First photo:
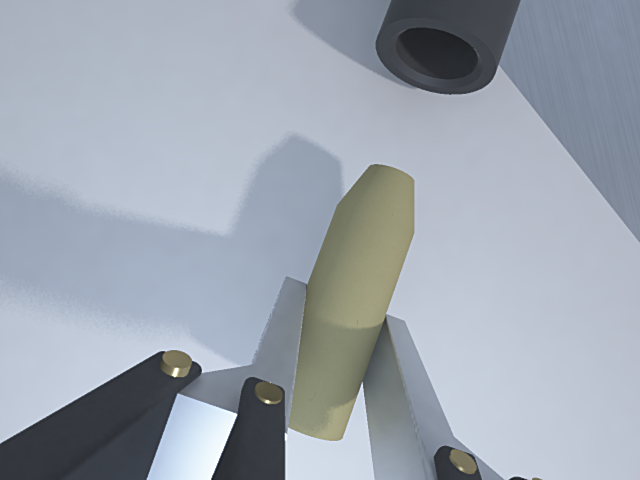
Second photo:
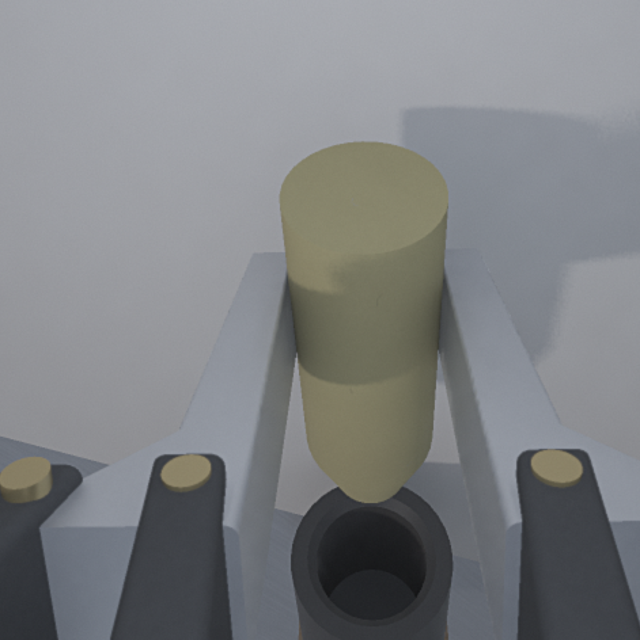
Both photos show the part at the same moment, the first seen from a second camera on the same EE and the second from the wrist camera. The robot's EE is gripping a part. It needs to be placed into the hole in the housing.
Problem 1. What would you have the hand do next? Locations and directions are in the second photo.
It's lined up and straight, so guide it straight in.
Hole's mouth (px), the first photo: [433, 60]
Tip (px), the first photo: [391, 174]
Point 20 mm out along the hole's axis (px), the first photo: [412, 118]
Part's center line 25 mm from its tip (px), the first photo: [362, 253]
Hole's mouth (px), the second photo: [371, 556]
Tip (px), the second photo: [370, 468]
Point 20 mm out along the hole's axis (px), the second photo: [370, 514]
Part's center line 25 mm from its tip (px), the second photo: [368, 396]
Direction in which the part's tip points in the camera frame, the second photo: [0.04, 0.78, 0.63]
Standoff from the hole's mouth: 39 mm
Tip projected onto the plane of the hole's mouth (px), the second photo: [372, 556]
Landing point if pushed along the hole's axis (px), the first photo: [433, 60]
